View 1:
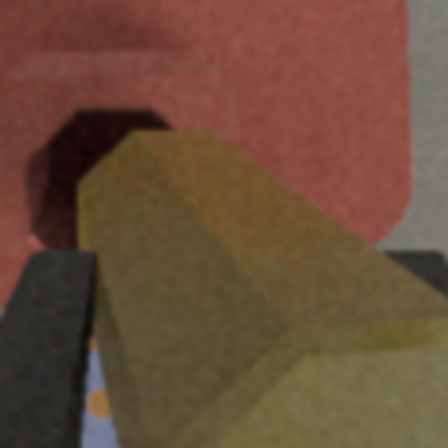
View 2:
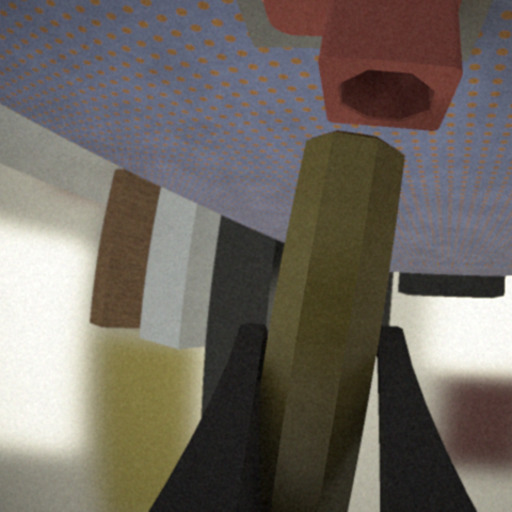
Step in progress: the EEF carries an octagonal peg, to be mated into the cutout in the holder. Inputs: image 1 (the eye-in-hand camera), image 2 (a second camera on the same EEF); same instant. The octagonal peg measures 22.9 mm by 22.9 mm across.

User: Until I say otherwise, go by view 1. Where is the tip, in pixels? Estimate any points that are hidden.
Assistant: (172, 220)

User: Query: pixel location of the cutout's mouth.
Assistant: (117, 197)

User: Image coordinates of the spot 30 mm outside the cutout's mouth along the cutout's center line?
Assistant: (116, 239)

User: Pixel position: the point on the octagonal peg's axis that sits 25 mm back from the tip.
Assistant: (199, 262)

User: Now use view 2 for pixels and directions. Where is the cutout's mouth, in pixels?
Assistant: (386, 98)

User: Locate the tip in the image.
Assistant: (355, 151)

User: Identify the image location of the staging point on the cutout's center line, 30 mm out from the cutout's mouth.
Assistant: (379, 211)

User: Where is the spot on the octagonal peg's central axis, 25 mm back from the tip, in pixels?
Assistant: (338, 254)

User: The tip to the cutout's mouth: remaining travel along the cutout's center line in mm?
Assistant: 15.7 mm

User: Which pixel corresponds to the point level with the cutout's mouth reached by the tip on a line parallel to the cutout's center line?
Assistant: (360, 95)

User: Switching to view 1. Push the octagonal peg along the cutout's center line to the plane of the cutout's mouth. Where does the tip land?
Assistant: (167, 200)

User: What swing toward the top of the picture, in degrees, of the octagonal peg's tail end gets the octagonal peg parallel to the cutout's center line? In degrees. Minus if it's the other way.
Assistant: 0.0

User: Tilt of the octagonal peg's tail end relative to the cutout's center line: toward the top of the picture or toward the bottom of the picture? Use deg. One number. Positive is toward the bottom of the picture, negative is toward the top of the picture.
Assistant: 0.0

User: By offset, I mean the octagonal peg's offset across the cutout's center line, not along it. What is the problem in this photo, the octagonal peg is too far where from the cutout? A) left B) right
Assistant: B
